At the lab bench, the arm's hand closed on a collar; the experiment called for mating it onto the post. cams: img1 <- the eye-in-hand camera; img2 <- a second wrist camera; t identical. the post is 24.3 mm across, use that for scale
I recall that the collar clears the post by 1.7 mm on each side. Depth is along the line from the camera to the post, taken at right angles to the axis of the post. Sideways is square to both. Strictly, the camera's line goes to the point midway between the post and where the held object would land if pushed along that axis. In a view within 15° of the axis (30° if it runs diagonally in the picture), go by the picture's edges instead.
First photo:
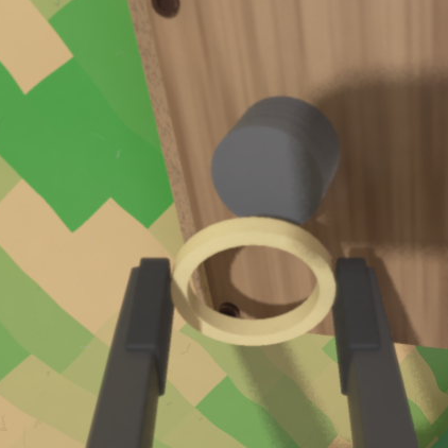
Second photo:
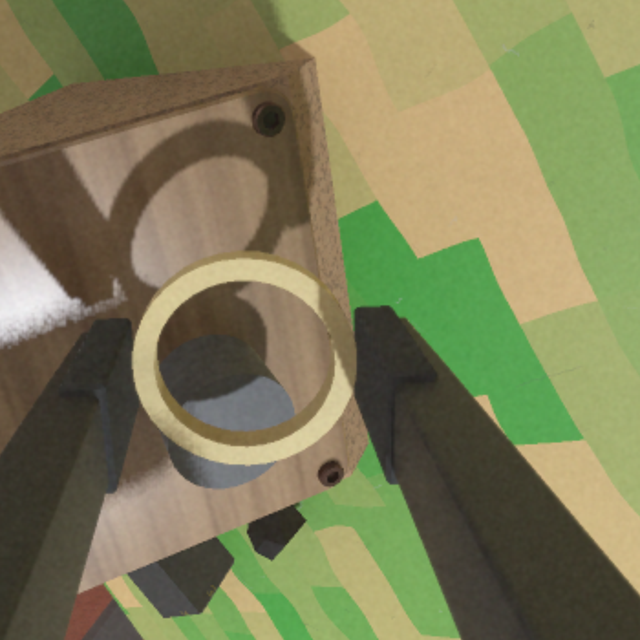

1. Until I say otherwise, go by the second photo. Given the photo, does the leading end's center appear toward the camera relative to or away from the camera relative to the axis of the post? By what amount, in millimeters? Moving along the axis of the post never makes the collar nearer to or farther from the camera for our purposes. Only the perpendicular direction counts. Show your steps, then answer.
The second photo: leading end at x=243, y=353, post at x=233, y=433
The first photo: leading end at x=253, y=277, post at x=265, y=180
Let g be the gap along the axis, d the offset away from the second photo's camera, and s the offset to the right in the second photo
s ≈ 8.6 mm
In the second photo it looks -9.7 mm out along the axis: 0.65 g + 0.76 d - 0.04 s = -9.7
In the first photo it looks 18.9 mm out along the axis: 0.57 g - 0.51 d + 0.64 s = 18.9
Solving: g = 7.1 mm, d = -18.4 mm
Final answer: toward, 18.4 mm
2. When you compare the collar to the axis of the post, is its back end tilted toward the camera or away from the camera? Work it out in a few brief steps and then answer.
Leading end at x=243, y=353
10 mm back along its center line: x=244, y=382
If it were straight, that would be at x=267, y=386
The difference has a component of 13.3 px toward the camera
At about 5.48 px/mm, that's 13.3 / 5.48 = 2.4 mm
Its back end leans asin(2.4 / 10) = 14° that way, so its leading end points away from the camera
Final answer: toward
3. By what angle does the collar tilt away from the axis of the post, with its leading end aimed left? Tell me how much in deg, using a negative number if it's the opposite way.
-14
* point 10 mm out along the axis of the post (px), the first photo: x=249, y=205
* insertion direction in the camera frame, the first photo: [0.31, -0.53, 0.79]
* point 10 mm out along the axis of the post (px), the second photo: x=253, y=468
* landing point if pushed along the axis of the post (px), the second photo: x=229, y=334
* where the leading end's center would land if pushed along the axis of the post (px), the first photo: x=263, y=258
